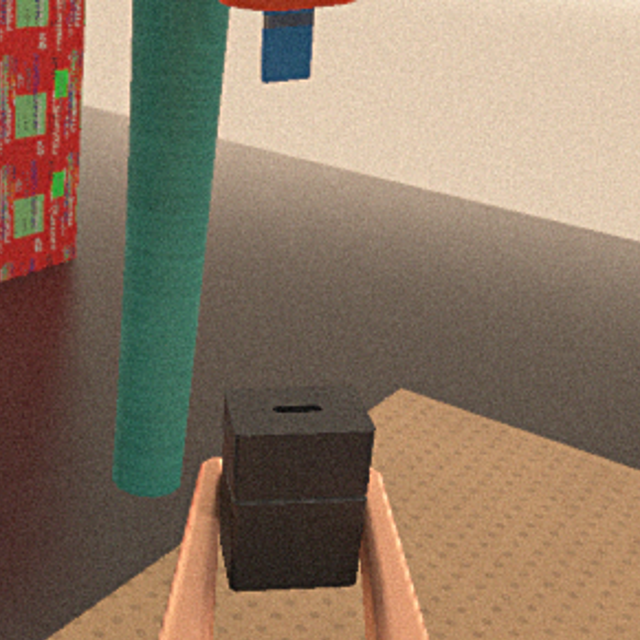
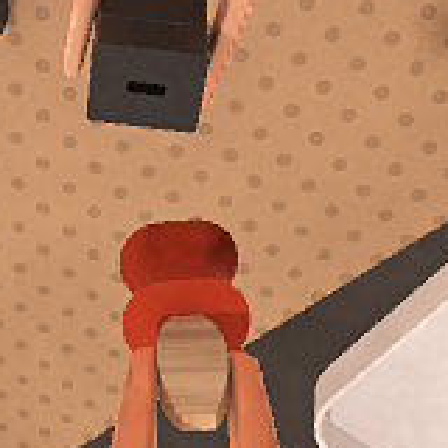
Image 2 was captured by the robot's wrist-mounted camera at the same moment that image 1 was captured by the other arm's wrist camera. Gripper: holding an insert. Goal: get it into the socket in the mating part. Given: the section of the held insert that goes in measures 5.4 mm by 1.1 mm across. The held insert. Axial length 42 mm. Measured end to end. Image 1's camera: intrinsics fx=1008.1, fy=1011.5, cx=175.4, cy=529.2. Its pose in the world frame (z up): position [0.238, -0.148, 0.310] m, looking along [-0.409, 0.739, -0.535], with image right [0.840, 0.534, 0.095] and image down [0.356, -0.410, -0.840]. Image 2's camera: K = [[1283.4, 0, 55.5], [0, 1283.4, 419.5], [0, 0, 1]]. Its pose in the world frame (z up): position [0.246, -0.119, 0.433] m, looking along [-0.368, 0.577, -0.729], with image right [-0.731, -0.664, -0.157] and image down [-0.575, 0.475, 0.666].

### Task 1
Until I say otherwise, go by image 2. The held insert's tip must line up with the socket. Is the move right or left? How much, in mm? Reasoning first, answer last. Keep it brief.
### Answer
Tip at (175, 232), socket at (146, 88)
Gap along the axis ≈ 38.3 mm
Pushed straight in, it lands at (173, 89)
Its miss has a component of 26.9 px right
Scale that way ≈ 6.65 px/mm
Offset = 26.9 / 6.65 = 4.0 mm
Answer: left, 4.0 mm

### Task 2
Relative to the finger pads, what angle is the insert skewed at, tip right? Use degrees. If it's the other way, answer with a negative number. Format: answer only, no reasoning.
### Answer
-2

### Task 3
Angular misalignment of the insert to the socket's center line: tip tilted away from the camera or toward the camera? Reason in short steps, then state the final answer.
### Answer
If it were straight, the insert would be seen about 34° from end-on
It's seen about 28° from end-on
Its tail end leans 34 - 28 = 6° toward the camera, so its tip points away from the camera
Answer: away

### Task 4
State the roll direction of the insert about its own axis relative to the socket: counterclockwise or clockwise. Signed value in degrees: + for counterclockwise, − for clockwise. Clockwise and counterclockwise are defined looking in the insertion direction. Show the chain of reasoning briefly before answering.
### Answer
Across its tip, its midline runs from (153, 233) to (196, 231)
Matched to the socket, that would run from (154, 230) to (195, 234)
So it's rolled about 10° counterclockwise
Answer: +10

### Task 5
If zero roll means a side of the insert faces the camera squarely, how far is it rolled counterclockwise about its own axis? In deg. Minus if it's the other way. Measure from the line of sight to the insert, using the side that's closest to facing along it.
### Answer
-5
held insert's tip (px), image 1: (285, 79)
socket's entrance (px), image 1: (297, 409)
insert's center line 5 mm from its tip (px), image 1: (287, 27)
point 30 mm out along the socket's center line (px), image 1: (316, 161)
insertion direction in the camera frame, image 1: [0.00, 0.83, 0.55]
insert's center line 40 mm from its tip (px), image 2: (197, 412)
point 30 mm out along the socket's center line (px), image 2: (144, 197)
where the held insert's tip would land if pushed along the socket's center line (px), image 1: (266, 411)
